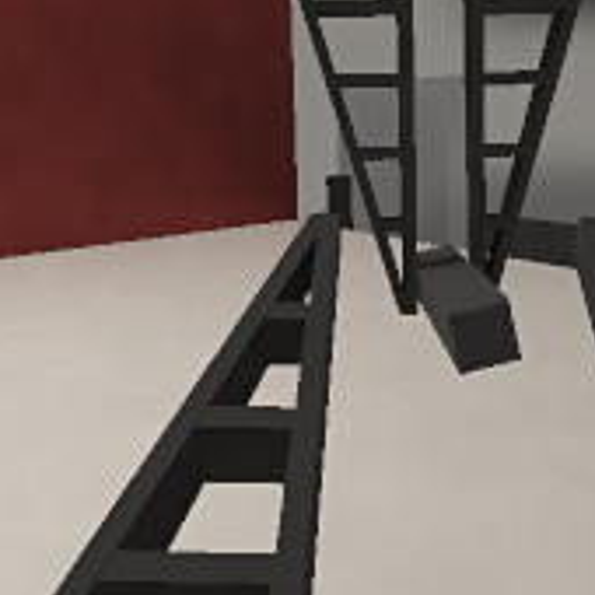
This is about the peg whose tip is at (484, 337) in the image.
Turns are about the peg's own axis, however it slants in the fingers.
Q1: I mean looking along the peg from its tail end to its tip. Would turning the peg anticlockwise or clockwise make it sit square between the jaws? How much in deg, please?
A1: 11.6° anticlockwise

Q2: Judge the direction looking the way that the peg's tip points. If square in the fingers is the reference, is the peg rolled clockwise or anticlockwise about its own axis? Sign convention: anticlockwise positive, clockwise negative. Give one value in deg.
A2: -11.6

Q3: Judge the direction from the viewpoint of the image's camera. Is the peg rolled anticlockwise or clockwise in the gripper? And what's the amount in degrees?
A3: 11.6° anticlockwise
